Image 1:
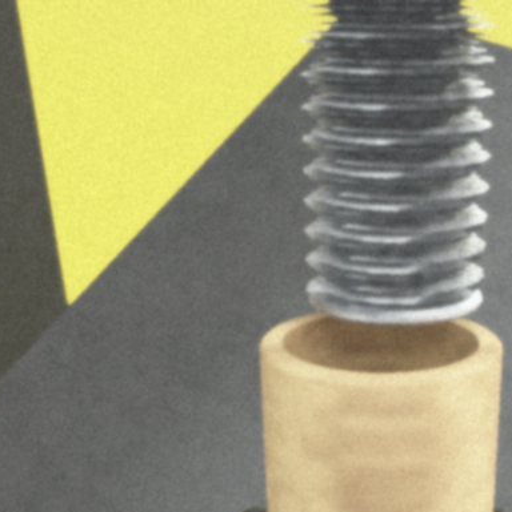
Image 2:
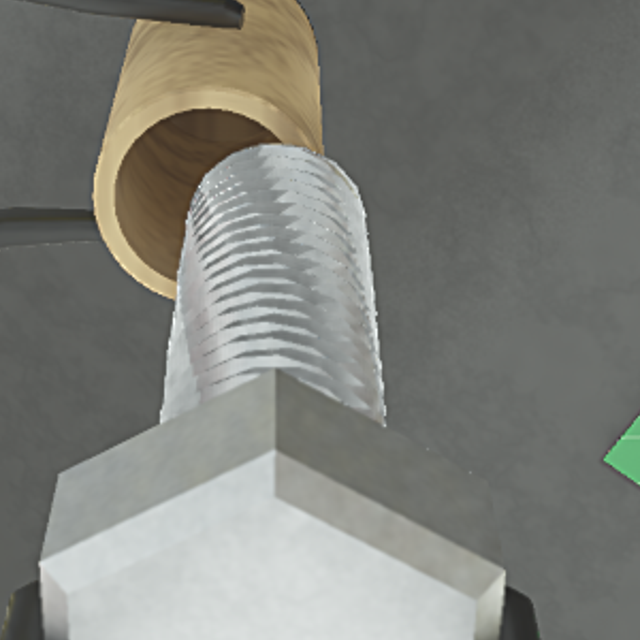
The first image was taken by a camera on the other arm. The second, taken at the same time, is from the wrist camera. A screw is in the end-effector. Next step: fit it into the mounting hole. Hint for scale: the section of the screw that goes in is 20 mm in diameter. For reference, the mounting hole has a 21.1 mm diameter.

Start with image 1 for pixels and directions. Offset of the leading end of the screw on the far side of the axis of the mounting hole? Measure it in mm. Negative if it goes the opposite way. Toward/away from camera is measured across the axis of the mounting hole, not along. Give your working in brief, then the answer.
Image 1: leading end at (395, 302), mounting hole at (381, 340)
Image 2: leading end at (275, 225), mounting hole at (209, 201)
Let g be the gap along the axis, d the offset away from image 1's camera, and s the offset to the right in image 1
s ≈ 1.5 mm
In image 1 it looks 4.2 mm out along the axis: 0.95 g + 0.31 d = 4.2
In image 2 it looks 7.5 mm across the axis (right is positive): 1.0 d + 0.04 s = 7.5
Solving: g = 2.0 mm, d = 7.4 mm
Final answer: +7.4

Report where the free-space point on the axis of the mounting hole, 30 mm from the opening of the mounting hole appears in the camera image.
(382, 36)

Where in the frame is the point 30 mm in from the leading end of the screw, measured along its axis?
(398, 10)

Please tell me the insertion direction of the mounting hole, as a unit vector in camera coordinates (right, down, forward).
[-0.01, 0.90, 0.43]

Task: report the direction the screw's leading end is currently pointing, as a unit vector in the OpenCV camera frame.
[-0.01, 0.90, 0.43]

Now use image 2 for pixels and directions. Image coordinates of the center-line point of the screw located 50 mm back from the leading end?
(272, 455)

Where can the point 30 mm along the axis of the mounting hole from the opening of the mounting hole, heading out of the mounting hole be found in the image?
(197, 319)

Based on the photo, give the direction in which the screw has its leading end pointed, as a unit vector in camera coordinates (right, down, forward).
[0.01, -0.53, 0.85]

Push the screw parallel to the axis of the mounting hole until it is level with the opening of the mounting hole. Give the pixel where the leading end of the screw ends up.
(275, 218)

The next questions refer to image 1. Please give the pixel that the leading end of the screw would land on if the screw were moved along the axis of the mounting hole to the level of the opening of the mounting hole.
(394, 320)
